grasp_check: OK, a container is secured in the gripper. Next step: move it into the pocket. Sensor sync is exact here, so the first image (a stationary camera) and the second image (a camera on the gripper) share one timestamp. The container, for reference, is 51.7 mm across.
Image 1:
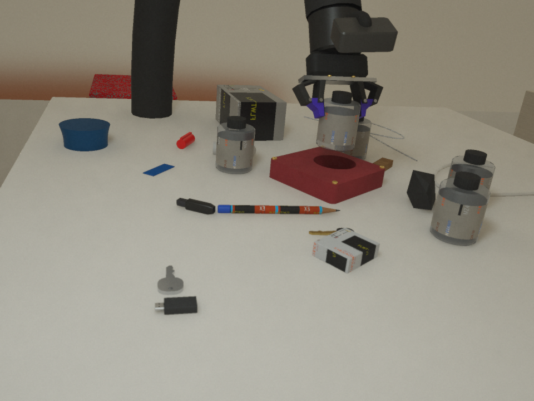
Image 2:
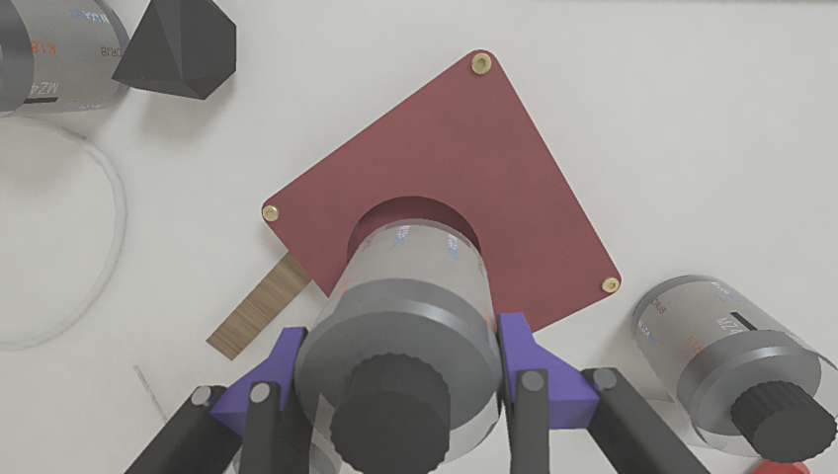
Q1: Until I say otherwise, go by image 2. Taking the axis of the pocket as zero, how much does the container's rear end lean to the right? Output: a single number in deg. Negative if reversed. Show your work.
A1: Leading end at [417, 281]
50 mm back along its center line: [401, 370]
If it were straight, that would be at [401, 370]
The difference has a component of 0.0 px to the right
At about 3.82 px/mm, that's 0.0 / 3.82 = 0.0 mm
Its rear end leans asin(0.0 / 50) = 0° that way
Answer: 0

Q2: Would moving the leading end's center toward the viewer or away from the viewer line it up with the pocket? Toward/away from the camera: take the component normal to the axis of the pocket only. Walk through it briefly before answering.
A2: Image 2: leading end at [417, 281], pocket at [413, 261]
Image 1: leading end at [334, 146], pocket at [334, 161]
Let g be the gap along the axis, d the offset away from image 2's camera, and s the offset to the right in image 2
s ≈ 3.3 mm
In image 2 it looks 7.1 mm out along the axis: 0.43 g + 0.9 d - 0.02 s = 7.1
In image 1 it looks 21.1 mm out along the axis: 0.95 g + 0.3 d - 0.05 s = 21.1
Solving: g = 23.4 mm, d = -3.2 mm
Answer: Away
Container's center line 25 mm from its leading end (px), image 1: [337, 128]
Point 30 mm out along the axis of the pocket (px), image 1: [337, 140]
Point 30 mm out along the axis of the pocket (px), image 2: [405, 295]
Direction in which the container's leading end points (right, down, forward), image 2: [0.08, -0.36, 0.93]
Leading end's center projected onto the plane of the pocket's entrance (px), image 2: [422, 256]
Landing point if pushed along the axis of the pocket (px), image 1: [332, 162]
